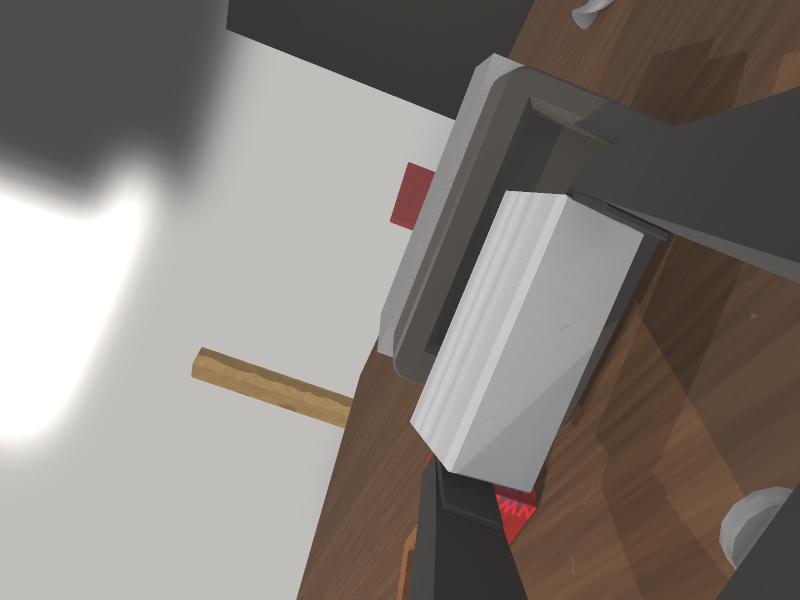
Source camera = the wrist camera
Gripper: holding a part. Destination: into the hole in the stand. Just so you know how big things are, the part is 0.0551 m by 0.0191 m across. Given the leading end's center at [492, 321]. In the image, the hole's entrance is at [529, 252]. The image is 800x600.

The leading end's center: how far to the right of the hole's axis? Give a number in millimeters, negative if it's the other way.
-9.8

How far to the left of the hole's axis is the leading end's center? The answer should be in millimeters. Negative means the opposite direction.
+9.8

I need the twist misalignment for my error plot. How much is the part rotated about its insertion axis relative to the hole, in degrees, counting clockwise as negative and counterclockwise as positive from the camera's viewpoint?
-3°

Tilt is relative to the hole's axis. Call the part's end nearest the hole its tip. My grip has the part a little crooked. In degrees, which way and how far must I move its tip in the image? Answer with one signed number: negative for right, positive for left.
-17°

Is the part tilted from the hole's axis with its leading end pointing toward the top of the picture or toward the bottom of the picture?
down

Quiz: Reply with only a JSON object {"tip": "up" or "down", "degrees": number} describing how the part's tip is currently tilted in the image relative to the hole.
{"tip": "down", "degrees": 4}

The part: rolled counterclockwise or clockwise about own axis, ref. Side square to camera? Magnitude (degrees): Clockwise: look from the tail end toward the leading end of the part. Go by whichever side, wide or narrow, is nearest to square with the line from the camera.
counterclockwise, 7°

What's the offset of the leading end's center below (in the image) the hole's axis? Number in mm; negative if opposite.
+13.7

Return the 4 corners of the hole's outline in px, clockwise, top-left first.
[534, 107], [633, 147], [524, 379], [434, 347]

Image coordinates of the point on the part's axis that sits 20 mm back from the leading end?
[537, 346]

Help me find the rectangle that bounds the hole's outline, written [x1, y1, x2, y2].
[434, 107, 633, 379]

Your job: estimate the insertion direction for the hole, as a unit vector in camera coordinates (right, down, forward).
[0.00, -0.28, 0.96]

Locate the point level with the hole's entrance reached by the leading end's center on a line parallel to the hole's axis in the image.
[485, 307]

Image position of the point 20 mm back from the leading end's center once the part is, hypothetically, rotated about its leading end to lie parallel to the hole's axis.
[507, 354]

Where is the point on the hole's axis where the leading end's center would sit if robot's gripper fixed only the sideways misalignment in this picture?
[539, 262]
